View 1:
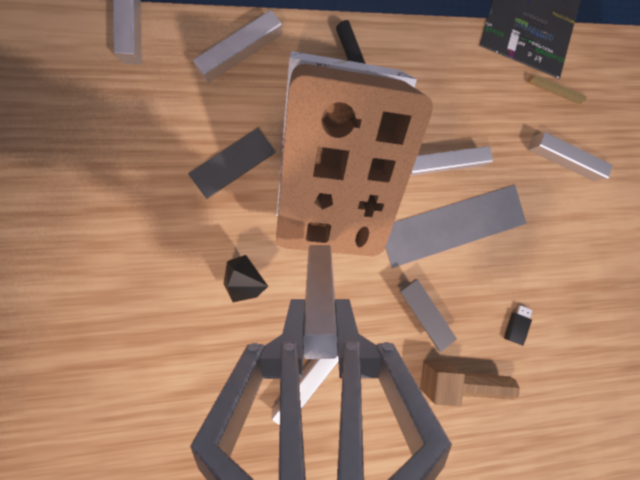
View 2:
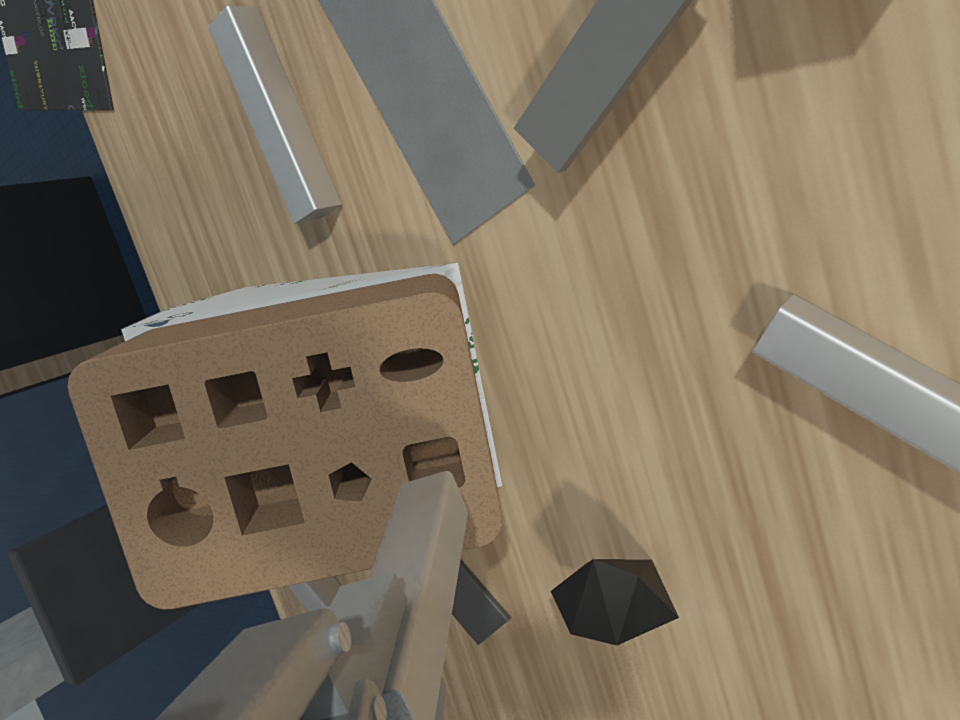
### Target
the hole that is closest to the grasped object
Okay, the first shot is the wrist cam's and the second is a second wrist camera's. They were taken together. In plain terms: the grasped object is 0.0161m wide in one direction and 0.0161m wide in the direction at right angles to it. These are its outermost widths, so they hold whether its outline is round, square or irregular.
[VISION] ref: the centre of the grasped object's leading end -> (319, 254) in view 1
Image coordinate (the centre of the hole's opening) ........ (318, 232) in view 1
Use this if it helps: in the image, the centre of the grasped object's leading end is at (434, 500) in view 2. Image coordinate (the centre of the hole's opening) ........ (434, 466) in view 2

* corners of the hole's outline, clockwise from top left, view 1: (308, 221), (332, 224), (328, 243), (305, 241)
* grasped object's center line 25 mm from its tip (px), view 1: (320, 275)
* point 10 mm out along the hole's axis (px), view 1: (318, 240)
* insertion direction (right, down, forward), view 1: [-0.05, -0.59, 0.80]
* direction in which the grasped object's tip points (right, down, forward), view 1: [0.00, -0.47, 0.88]
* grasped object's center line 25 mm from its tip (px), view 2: (422, 548)
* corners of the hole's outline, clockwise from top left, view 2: (400, 446), (456, 435), (466, 486), (412, 497)
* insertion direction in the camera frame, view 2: [-0.05, -0.23, 0.97]
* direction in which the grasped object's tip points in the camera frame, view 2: [0.07, -0.32, 0.95]
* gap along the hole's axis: 26 mm
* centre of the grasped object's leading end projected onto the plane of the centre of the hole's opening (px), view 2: (435, 466)
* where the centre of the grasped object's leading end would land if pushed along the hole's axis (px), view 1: (318, 233)
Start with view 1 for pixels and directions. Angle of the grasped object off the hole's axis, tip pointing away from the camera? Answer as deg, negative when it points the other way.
8
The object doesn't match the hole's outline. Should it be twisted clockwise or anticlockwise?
clockwise
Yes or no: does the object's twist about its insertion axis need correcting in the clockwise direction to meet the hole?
Yes
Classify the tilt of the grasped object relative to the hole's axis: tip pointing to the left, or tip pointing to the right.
right
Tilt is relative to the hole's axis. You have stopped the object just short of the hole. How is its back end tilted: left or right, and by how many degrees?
Left, 2°
